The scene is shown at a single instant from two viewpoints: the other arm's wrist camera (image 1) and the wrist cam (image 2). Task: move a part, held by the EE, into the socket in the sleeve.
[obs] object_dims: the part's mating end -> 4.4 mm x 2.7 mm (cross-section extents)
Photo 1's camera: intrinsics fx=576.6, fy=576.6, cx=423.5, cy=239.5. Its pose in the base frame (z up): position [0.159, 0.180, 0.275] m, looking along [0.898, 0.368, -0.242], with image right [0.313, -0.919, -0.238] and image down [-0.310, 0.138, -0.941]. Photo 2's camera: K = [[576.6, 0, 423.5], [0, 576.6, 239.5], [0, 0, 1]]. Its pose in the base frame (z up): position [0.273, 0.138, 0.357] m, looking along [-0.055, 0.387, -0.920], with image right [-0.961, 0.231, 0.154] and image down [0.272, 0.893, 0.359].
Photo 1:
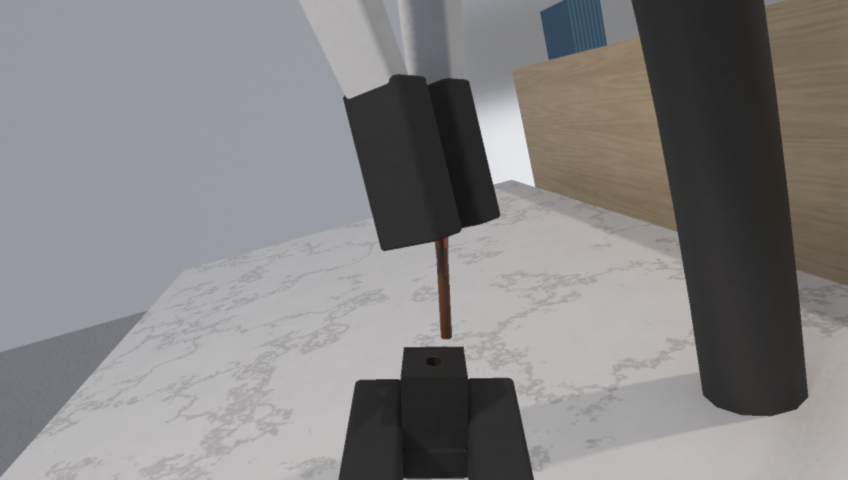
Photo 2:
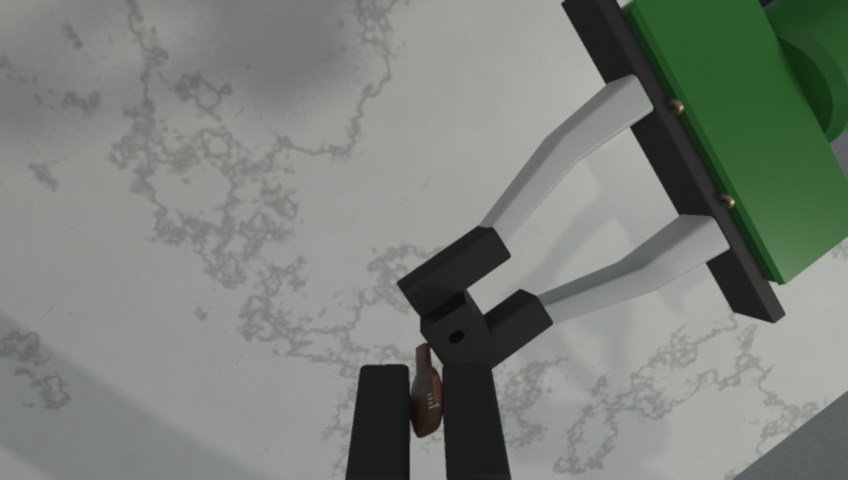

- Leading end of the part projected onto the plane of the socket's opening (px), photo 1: (446, 343)
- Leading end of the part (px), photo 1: (446, 336)
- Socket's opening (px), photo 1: (433, 360)
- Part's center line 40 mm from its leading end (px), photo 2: (428, 427)
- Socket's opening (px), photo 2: (456, 337)

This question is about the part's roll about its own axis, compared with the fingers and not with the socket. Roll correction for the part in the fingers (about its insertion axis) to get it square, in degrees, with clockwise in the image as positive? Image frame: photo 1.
31°
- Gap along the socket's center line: 2 mm

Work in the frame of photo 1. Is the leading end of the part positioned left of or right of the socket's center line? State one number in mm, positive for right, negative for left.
3

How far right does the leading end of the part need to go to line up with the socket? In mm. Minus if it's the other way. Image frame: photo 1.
-3

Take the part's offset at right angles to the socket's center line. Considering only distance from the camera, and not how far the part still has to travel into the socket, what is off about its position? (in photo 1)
It is too far from the camera

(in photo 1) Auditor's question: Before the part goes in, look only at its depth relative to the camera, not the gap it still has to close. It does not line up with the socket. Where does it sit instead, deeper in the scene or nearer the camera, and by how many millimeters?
Deeper in the scene, 9 mm
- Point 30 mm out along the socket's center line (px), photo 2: (464, 385)
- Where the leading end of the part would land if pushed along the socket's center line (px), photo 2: (422, 345)
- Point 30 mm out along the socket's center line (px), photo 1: (431, 223)
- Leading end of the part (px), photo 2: (422, 348)
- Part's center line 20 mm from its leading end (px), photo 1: (442, 251)
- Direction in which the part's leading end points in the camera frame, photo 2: [-0.03, -0.23, 0.97]

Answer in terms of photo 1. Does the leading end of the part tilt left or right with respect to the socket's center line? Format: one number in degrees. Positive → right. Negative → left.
2

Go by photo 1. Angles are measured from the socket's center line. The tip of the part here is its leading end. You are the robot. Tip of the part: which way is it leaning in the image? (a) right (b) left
a
